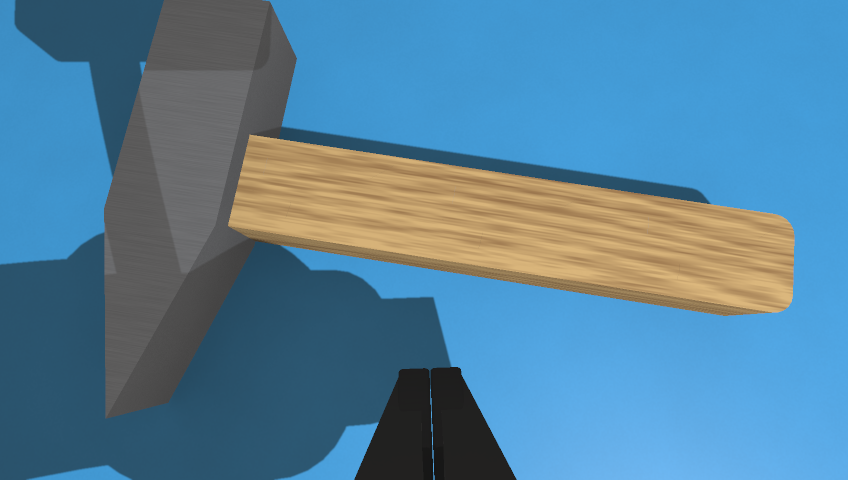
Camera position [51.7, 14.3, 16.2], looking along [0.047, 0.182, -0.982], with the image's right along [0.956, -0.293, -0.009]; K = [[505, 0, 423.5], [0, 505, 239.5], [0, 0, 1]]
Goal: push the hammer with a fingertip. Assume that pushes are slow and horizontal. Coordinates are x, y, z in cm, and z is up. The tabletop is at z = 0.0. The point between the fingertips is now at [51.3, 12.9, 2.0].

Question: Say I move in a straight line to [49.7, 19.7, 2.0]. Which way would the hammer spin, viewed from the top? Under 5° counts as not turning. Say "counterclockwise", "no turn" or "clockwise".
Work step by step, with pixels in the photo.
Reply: The push goes from [430, 388] to [310, 179].
In the photo, it goes mostly up.
The center of mass is at [226, 171]. Projected to the push's height, it's at [219, 166].
The push's line passes right of the center of mass.
Pushing up, right of the center of mass, turns it counterclockwise.
Answer: counterclockwise
